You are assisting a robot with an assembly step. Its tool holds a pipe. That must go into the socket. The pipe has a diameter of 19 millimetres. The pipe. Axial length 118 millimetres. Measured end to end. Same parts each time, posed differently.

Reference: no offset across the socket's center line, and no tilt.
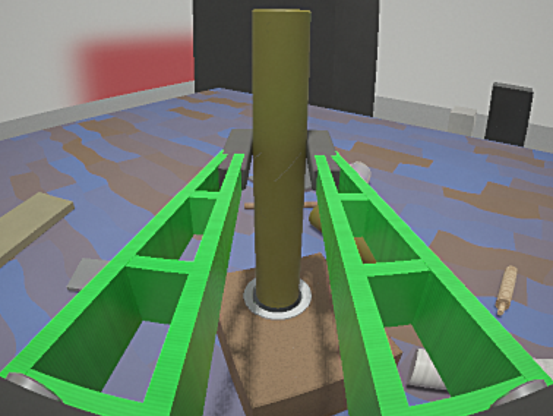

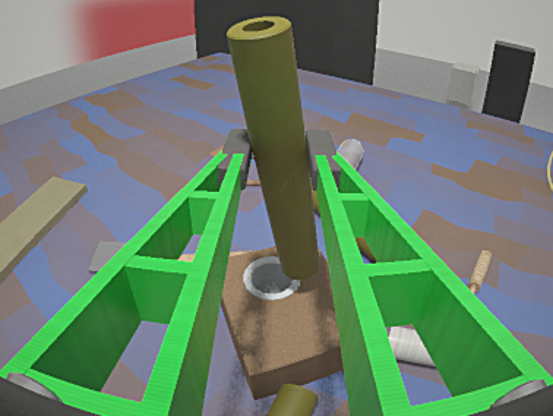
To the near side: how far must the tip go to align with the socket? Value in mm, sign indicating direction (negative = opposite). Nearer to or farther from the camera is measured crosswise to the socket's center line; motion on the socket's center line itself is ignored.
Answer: -4

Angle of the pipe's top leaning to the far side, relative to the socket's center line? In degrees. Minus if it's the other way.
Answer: -8.1

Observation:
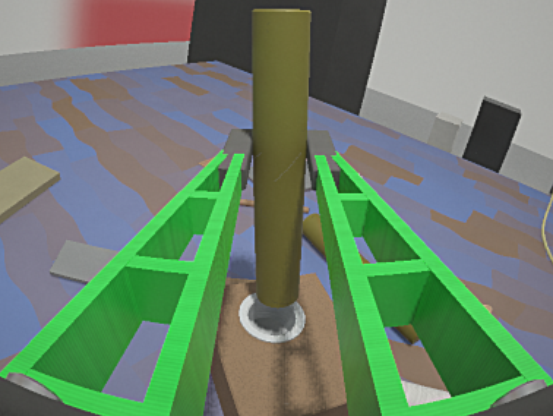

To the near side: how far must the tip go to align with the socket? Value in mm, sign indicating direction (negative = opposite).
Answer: 6

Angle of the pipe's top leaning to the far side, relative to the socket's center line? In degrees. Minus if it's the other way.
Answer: 2.3
